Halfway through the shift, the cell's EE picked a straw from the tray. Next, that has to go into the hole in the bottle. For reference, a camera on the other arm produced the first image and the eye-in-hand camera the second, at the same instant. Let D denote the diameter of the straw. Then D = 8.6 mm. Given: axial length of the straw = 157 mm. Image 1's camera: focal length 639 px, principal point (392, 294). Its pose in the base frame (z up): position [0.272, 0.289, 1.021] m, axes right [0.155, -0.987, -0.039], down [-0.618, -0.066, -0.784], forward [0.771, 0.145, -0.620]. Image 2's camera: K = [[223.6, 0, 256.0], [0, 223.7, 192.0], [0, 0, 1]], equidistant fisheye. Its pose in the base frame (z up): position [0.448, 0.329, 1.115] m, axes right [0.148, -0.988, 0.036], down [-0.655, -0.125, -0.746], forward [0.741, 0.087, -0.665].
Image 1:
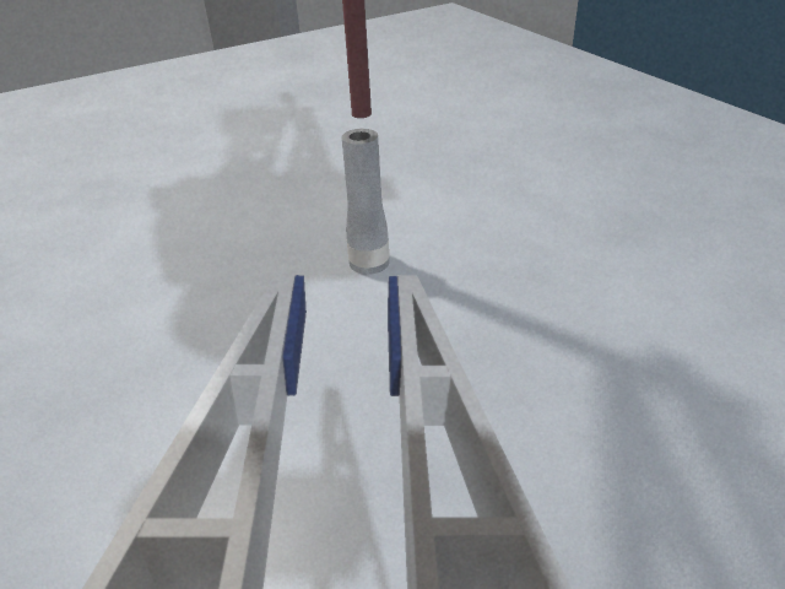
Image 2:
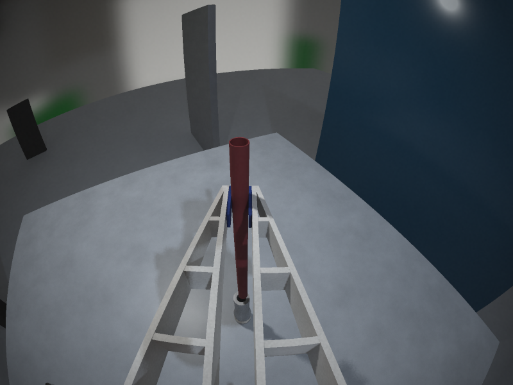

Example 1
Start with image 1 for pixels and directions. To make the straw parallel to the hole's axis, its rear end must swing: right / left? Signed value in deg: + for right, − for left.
0

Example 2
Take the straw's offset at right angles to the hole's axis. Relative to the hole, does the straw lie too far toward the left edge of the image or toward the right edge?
It lies too far toward the right edge.

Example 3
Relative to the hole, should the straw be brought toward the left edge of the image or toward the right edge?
It should be brought toward the left edge.
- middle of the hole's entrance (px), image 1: (359, 136)
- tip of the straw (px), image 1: (361, 114)
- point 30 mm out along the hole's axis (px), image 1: (354, 67)
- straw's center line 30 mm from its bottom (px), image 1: (356, 42)
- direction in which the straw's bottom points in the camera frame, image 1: [0.04, 0.78, 0.62]
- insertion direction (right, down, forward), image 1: [0.04, 0.78, 0.62]
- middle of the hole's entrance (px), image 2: (241, 297)
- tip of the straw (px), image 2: (242, 294)
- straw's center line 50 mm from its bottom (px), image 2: (242, 270)
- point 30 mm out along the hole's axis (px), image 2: (240, 285)
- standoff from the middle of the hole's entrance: 10.3 mm
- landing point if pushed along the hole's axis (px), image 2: (243, 298)
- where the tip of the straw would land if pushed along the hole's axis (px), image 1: (363, 136)

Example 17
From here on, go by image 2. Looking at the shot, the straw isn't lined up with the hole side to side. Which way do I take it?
Left

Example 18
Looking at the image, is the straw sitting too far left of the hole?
No

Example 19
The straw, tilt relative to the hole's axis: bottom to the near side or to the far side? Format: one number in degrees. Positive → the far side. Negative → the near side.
0
